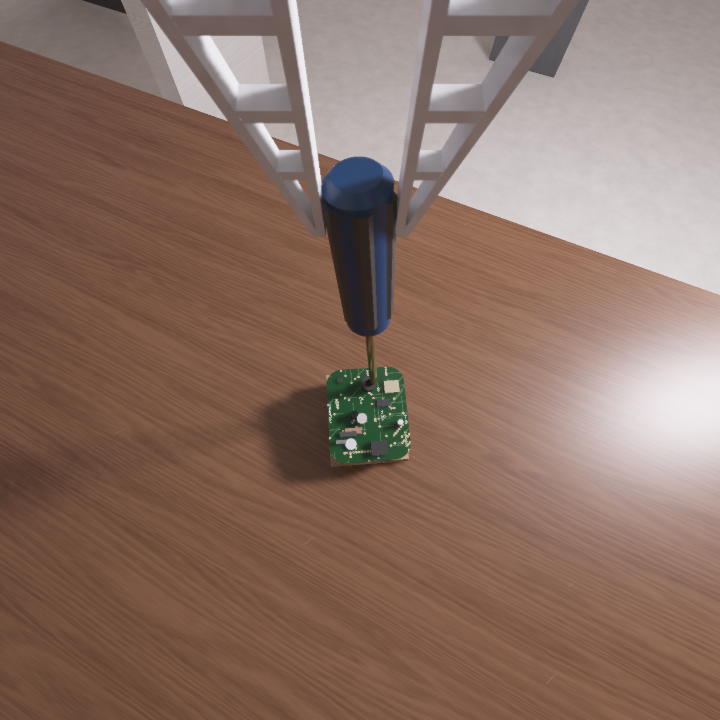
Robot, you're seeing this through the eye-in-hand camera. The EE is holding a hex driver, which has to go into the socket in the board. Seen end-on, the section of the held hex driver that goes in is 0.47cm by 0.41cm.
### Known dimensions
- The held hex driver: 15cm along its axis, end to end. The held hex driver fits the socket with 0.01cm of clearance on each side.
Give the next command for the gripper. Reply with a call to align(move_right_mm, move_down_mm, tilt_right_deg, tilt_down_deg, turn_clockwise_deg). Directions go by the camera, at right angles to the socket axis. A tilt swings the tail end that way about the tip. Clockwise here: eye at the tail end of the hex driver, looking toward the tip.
align(-3.0, 0.5, 6, 10, -4)
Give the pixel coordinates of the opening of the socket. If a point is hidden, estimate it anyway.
[368, 383]
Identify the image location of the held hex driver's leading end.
[373, 381]
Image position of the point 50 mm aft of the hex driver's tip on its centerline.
[370, 346]
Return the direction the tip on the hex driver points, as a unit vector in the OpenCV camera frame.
[0.07, 0.42, 0.90]
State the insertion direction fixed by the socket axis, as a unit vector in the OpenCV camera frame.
[-0.04, 0.26, 0.96]
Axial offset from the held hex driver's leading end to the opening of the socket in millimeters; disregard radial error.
Can't tell exactly from nearly end-on: about 0 to 7 mm. A look from the side would settle it.
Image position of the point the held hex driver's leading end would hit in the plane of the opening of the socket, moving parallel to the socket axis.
[373, 382]
